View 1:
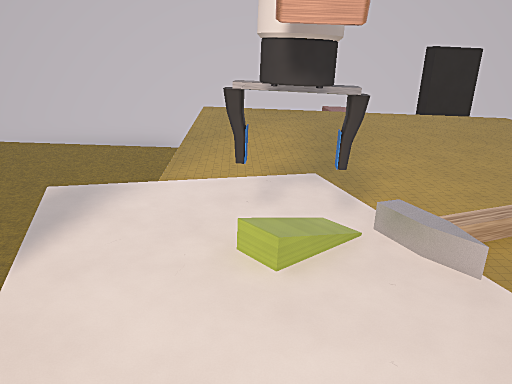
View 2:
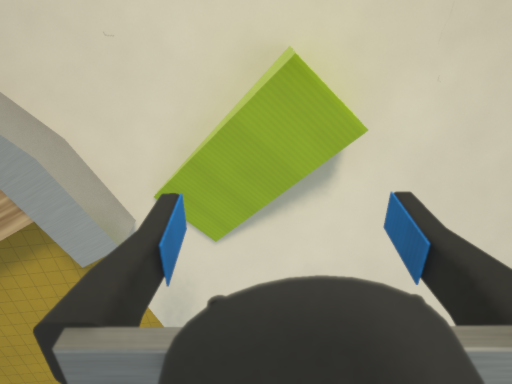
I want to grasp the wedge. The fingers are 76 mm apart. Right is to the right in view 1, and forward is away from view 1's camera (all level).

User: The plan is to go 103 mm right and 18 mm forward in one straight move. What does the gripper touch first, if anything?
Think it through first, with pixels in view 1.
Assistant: Path of the gripper's tip: (290, 164) to (404, 164)
Height above the table: 76 mm to 76 mm
Nothing is in the way.
Answer: Nothing
